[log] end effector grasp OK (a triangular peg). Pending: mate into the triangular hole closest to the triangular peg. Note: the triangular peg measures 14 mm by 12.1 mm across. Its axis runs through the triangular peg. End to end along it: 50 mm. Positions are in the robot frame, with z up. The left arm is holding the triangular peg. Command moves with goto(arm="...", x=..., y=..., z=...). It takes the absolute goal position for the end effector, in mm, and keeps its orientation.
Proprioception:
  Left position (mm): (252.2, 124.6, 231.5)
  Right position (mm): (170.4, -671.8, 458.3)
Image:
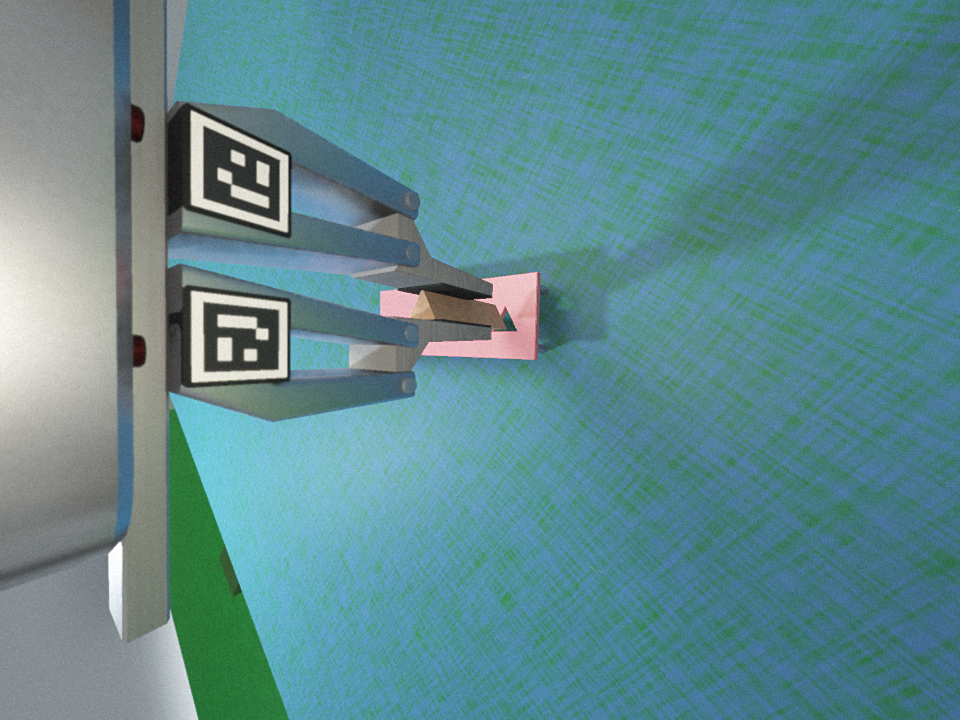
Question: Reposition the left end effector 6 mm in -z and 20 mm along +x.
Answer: goto(arm="left", x=272.2, y=124.6, z=225.5)

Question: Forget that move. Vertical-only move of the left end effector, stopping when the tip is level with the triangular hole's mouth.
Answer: goto(arm="left", x=252.2, y=124.6, z=221.9)
